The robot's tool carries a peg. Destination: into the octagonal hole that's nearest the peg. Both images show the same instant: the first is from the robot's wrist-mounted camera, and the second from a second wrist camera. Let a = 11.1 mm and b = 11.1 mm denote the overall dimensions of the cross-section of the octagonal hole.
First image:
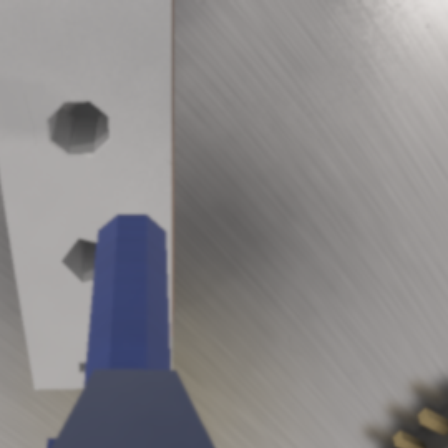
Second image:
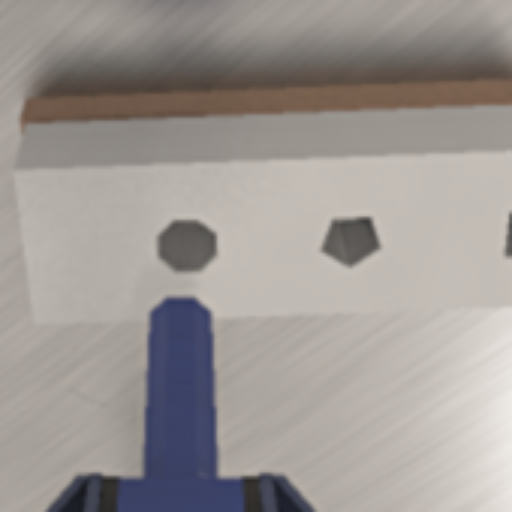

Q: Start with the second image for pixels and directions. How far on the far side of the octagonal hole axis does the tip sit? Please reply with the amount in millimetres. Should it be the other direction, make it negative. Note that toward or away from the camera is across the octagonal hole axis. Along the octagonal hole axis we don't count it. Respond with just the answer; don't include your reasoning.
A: -10.5

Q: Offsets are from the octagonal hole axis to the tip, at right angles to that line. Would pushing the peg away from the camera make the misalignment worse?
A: No
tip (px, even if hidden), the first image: (132, 240)
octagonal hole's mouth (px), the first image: (79, 129)
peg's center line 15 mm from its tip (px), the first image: (130, 304)
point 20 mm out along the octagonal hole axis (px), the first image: (70, 178)
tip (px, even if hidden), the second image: (180, 321)
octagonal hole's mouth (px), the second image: (187, 246)
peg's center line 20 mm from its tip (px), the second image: (180, 400)
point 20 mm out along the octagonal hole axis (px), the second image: (187, 304)
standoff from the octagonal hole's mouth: 41.1 mm
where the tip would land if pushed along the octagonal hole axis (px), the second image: (180, 197)
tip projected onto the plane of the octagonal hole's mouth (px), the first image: (135, 123)
